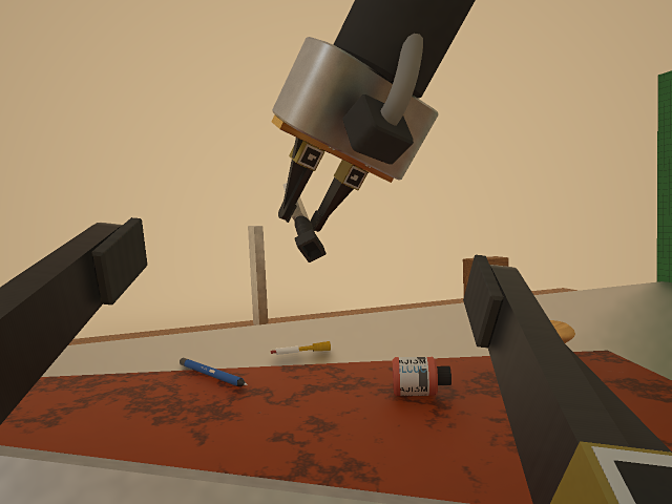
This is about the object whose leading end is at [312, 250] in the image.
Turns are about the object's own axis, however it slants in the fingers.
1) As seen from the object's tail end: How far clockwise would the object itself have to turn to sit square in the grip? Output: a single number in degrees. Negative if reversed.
31.8
